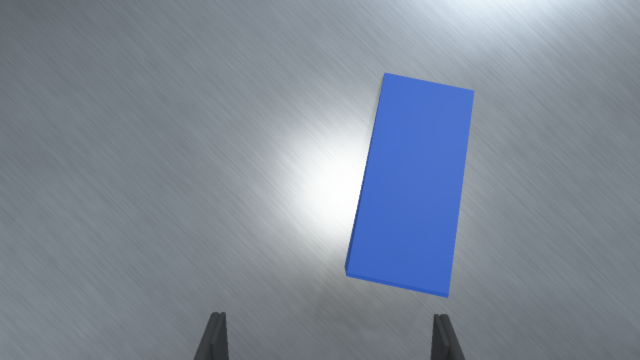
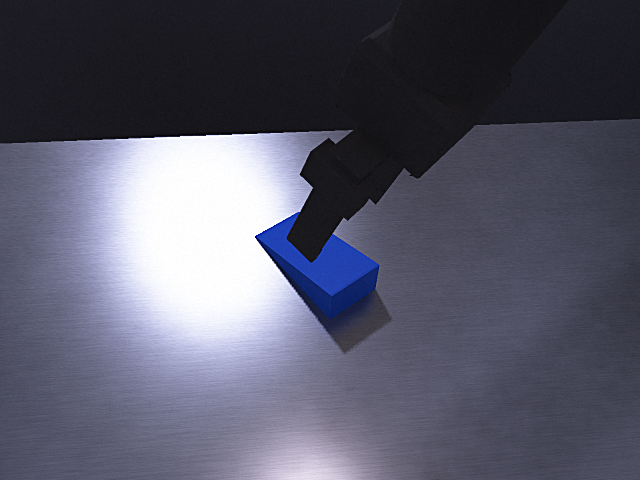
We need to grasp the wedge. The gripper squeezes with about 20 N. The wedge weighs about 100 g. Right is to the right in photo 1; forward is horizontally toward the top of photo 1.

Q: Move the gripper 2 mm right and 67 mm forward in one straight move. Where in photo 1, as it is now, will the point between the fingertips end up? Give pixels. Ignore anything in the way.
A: [336, 124]

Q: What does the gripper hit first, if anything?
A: Nothing
